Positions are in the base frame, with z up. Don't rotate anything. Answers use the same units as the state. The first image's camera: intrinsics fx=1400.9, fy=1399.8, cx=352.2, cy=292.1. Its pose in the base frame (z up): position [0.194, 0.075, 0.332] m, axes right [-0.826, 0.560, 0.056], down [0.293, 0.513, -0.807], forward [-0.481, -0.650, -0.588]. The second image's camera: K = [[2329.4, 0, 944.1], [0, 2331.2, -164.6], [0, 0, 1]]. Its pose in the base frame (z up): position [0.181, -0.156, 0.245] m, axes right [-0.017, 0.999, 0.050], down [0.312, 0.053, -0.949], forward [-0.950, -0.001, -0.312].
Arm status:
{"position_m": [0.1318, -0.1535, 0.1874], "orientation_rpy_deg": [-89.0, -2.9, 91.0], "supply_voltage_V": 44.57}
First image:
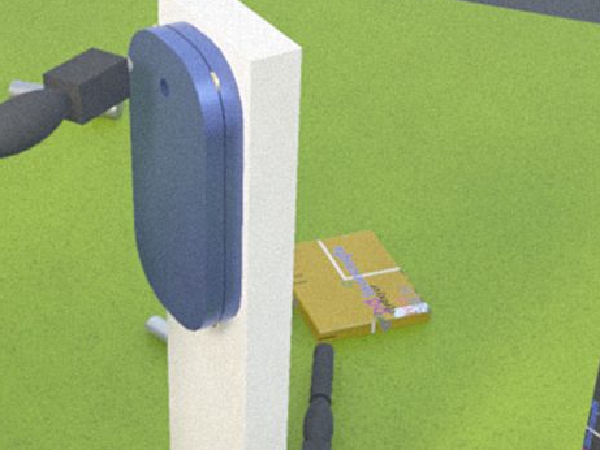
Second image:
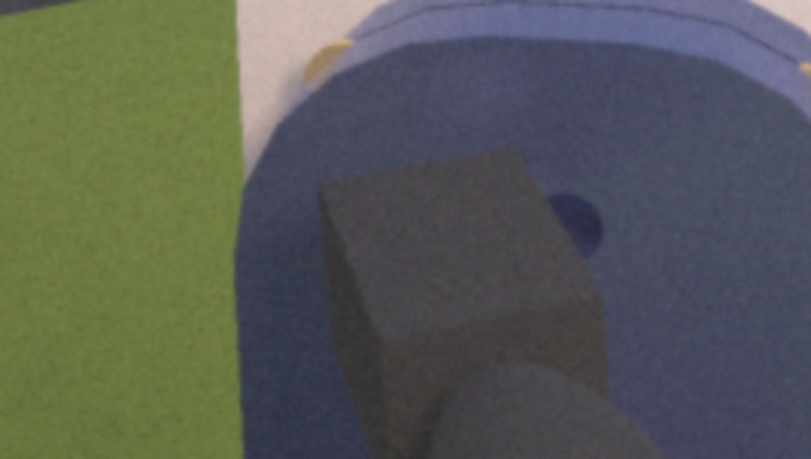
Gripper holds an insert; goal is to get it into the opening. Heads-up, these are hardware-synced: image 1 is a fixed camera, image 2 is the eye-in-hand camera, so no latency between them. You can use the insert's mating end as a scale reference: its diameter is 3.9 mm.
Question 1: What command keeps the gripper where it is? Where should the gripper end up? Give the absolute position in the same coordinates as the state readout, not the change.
[0.1318, -0.1535, 0.1874]
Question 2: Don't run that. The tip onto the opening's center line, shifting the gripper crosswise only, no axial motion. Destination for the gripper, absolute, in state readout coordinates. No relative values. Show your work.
Now at [0.1318, -0.1535, 0.1874]
Move by [0.0000, 0.0075, -0.0040]
x: 0.1318 + 0.0000 = 0.1318
y: -0.1535 + 0.0075 = -0.1460
z: 0.1874 - 0.0040 = 0.1834
=> [0.1318, -0.1460, 0.1834]
